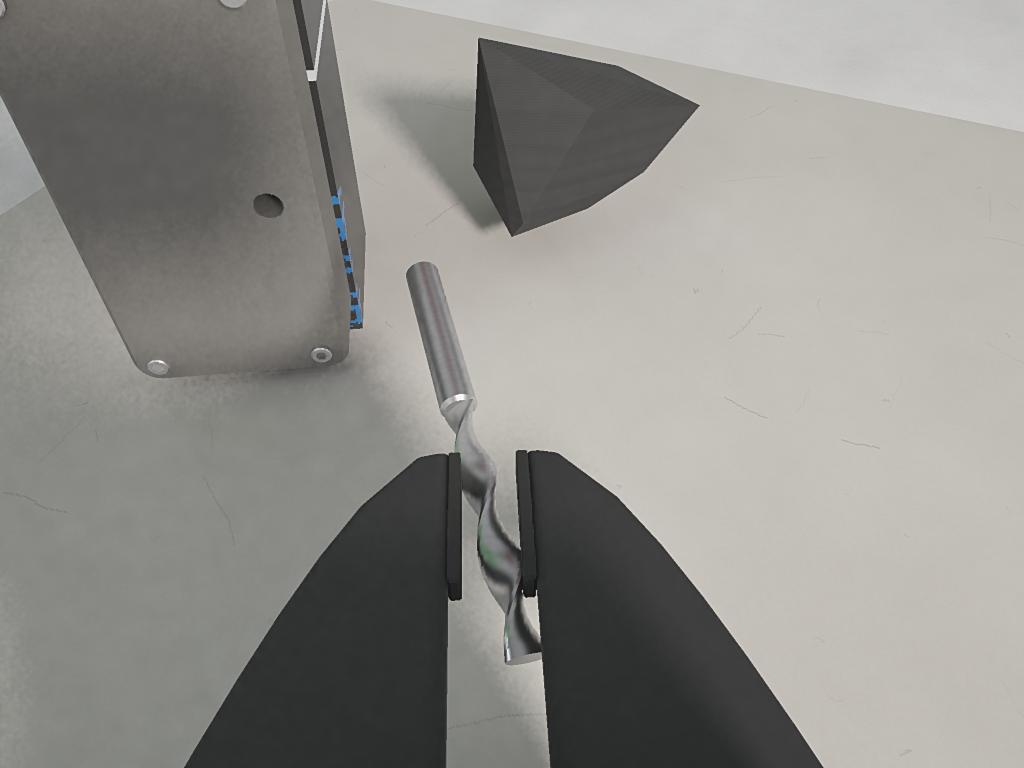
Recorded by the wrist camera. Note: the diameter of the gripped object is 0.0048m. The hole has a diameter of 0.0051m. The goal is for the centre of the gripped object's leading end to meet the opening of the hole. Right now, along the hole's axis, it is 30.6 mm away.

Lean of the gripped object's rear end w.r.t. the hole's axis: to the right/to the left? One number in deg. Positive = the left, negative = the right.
-9

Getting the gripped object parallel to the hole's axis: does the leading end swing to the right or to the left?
Right

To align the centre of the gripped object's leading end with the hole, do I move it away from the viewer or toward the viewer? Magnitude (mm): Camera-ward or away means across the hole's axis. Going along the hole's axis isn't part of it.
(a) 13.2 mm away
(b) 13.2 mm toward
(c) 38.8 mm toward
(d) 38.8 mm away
a

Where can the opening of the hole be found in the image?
(268, 206)

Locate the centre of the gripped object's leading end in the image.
(421, 272)

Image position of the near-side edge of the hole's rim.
(268, 194)

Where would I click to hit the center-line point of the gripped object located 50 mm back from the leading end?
(505, 577)

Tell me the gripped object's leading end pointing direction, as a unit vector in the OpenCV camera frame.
[-0.25, -0.73, 0.64]

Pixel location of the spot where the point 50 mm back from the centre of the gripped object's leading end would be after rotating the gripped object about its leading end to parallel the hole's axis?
(435, 581)

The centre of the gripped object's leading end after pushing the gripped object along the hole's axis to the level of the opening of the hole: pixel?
(416, 158)
